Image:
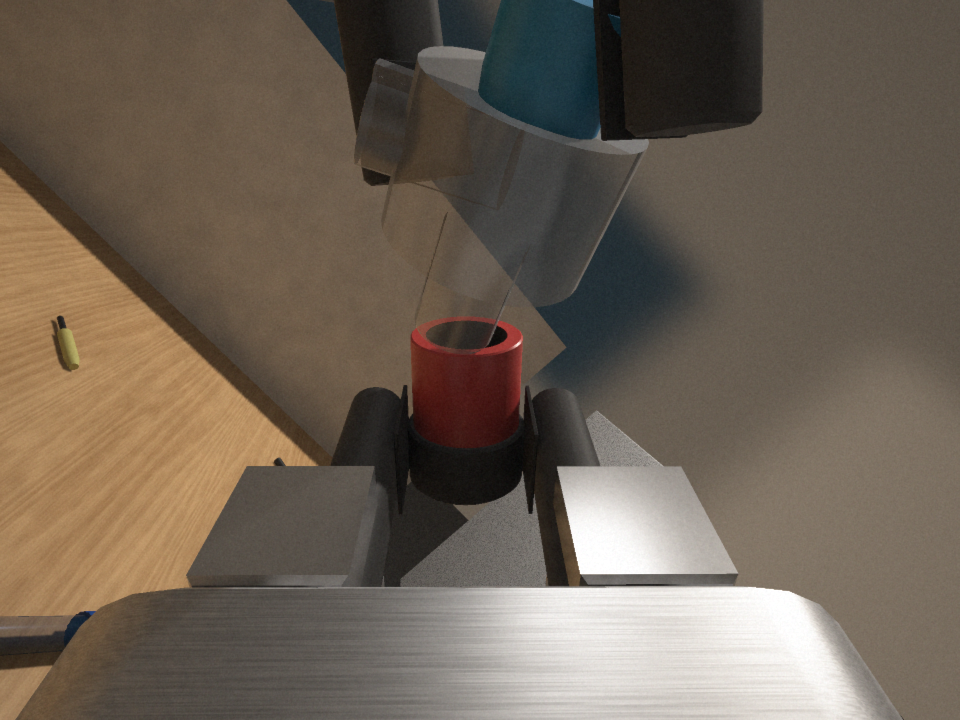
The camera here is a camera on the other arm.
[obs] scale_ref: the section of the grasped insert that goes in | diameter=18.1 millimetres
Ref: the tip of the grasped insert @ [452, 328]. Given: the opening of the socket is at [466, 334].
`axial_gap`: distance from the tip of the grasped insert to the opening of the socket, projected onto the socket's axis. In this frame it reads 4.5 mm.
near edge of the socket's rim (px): [467, 349]
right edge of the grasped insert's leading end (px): [488, 337]
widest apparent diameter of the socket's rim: 82 px
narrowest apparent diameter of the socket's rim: 29 px
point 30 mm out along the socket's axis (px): [467, 208]
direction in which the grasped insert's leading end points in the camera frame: [-0.30, 0.73, 0.62]
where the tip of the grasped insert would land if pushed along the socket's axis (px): [452, 347]
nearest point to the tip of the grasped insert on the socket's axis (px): [466, 316]
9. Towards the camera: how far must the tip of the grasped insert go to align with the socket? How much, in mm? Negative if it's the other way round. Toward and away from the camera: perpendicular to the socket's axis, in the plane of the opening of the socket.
-8.5
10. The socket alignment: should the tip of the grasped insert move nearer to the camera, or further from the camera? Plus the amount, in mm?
8.5 mm further
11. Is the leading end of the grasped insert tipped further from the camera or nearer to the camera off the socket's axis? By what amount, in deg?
18° further
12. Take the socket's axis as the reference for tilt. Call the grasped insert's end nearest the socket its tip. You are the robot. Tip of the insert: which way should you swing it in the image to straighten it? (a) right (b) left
a
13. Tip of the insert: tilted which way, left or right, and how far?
16° to the left
